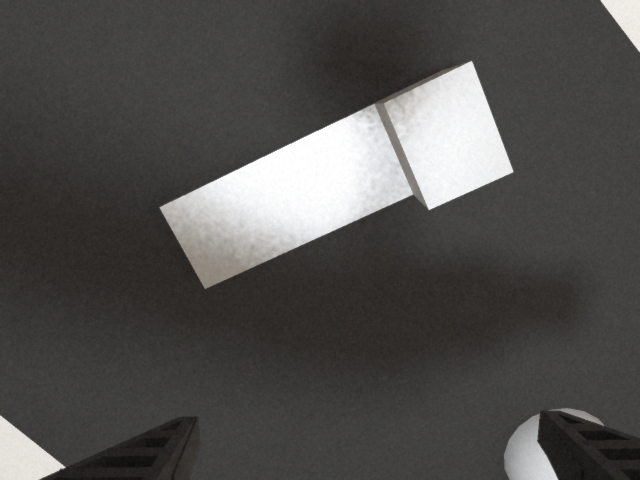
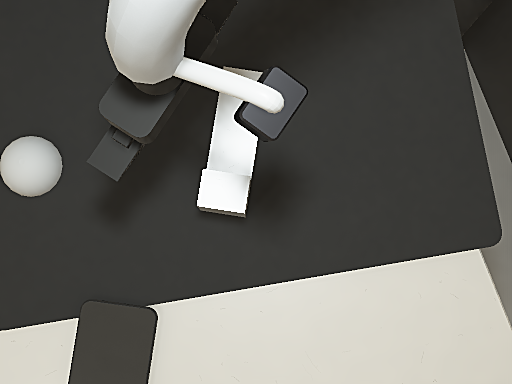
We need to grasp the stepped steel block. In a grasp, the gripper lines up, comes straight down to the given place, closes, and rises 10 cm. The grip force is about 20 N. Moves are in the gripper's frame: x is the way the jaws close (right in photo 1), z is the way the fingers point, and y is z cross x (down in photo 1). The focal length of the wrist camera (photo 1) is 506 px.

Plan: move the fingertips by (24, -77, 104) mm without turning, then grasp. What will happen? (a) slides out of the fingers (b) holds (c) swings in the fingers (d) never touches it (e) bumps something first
c

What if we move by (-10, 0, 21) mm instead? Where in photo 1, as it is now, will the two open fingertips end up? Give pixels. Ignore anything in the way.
(185, 390) and (479, 385)

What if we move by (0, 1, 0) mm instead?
(200, 436) and (537, 430)

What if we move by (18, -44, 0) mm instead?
(255, 279) and (624, 271)

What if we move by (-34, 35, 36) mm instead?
(137, 455) and (393, 451)

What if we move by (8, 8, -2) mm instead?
(230, 461) and (569, 456)
